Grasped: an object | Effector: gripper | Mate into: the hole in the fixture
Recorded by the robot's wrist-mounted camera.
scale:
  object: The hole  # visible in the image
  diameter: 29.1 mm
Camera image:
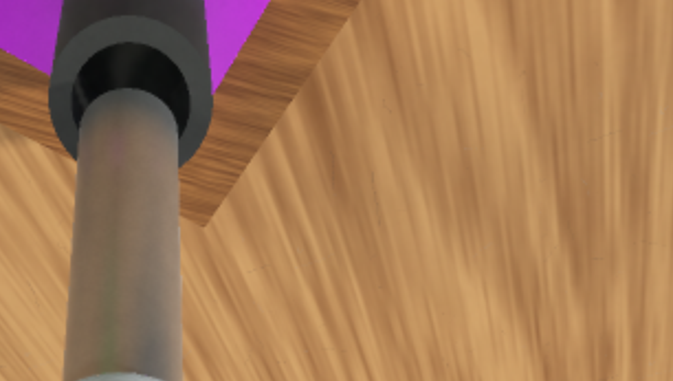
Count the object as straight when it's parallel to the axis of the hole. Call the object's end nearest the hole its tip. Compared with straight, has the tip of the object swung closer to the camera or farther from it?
closer
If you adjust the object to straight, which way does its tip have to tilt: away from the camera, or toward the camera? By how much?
Away from the camera, 8 degrees
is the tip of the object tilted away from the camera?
no
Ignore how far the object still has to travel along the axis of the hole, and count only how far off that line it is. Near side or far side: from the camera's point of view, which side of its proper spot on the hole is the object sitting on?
Far side
